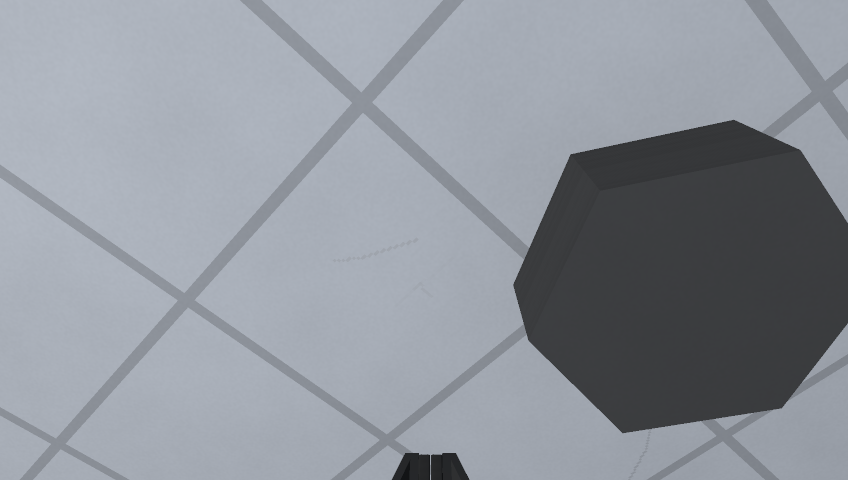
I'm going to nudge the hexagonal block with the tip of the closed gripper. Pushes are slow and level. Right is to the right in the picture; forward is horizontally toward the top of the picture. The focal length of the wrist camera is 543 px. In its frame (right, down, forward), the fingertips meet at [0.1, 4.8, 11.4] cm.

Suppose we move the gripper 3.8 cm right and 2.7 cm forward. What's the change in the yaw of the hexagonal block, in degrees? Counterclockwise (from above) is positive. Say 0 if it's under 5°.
13

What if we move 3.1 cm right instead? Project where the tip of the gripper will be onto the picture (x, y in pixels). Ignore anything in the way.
[578, 468]
